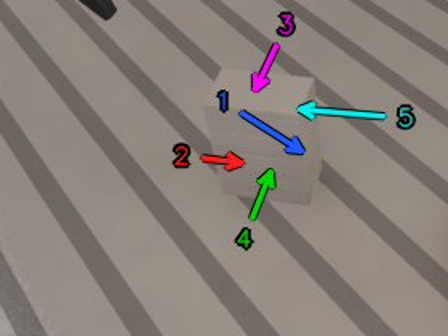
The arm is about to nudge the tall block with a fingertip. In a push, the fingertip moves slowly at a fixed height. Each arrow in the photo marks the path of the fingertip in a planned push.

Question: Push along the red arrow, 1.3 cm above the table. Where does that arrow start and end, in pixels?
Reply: From (203, 158) to (240, 162)

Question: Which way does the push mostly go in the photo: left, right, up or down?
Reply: right

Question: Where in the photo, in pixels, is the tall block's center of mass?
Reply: (266, 138)

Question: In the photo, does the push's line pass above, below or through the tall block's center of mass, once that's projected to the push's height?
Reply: Through it

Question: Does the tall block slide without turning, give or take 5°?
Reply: Yes
